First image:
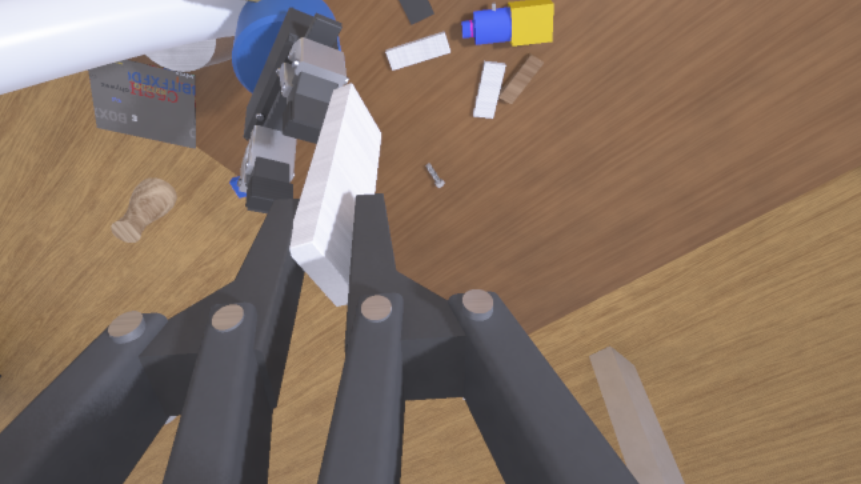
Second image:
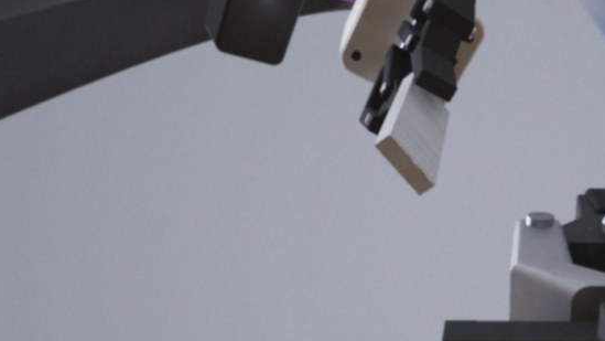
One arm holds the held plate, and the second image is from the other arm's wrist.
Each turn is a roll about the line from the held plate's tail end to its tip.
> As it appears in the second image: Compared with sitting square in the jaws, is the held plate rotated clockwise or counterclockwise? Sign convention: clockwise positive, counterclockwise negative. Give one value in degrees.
22
